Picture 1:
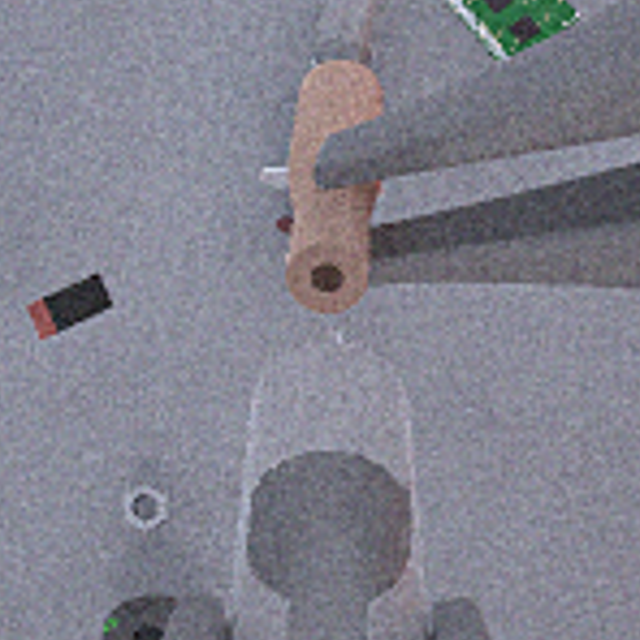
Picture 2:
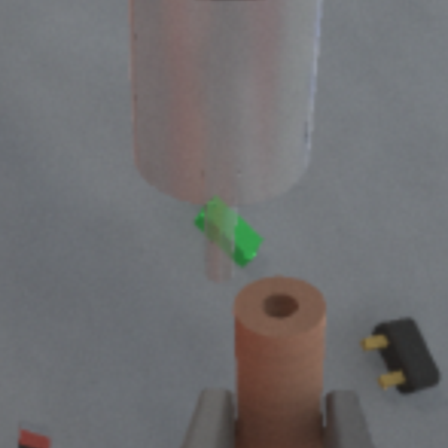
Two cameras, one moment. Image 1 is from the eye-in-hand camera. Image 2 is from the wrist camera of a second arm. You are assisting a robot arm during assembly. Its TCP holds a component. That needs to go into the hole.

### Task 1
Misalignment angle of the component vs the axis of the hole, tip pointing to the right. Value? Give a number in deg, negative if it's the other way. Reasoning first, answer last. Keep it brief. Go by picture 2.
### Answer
Tip at [219, 274]
30 mm back along its center line: [223, 64]
If it were straight, that would be at [211, 58]
The difference has a component of 11.7 px to the right
At about 9.35 px/mm, that's 11.7 / 9.35 = 1.3 mm
Its back end leans asin(1.3 / 30) = 2° that way, so its tip points to the left
=> -2
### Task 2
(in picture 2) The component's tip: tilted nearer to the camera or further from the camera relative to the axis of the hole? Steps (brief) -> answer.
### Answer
Tip at [219, 274]
30 mm back along its center line: [223, 64]
If it were straight, that would be at [211, 58]
The difference has a component of 5.8 px nearer to the camera
At about 4.22 px/mm, that's 5.8 / 4.22 = 1.4 mm
Its back end leans asin(1.4 / 30) = 3° that way, so its tip points further from the camera
=> Further
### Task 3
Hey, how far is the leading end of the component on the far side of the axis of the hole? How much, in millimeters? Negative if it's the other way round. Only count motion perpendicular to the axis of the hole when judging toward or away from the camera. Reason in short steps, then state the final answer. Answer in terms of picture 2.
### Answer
Picture 2: tip at [219, 274], hole at [279, 305]
Picture 1: tip at [330, 338], hole at [327, 278]
Let g be the gap along the axis, d the offset away from picture 2's camera, and s the offset to the right in picture 2
s ≈ -7.4 mm
In picture 2 it looks 3.8 mm out along the axis: 0.74 g + 0.67 d + 0.03 s = 3.8
In picture 1 it looks 1.1 mm across the axis (right is positive): -0.92 d - 0.4 s = 1.1
Solving: g = 3.6 mm, d = 2.0 mm
=> 2.0
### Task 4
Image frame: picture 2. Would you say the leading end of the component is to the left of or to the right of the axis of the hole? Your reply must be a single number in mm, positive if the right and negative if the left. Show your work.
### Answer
Tip at [219, 274], hole at [279, 305]
Gap along the axis ≈ 3.7 mm
Pushed straight in, it lands at [220, 295]
Its miss has a component of 59.5 px to the left
Scale that way ≈ 8.0 px/mm
Offset = 59.5 / 8.0 = 7.4 mm
=> -7.4
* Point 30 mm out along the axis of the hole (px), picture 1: [317, 399]
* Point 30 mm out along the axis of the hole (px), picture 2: [281, 96]
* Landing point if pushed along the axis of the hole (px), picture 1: [331, 325]
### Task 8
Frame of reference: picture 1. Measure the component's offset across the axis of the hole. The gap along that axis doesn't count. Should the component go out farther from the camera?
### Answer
No
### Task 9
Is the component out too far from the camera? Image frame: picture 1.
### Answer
Yes
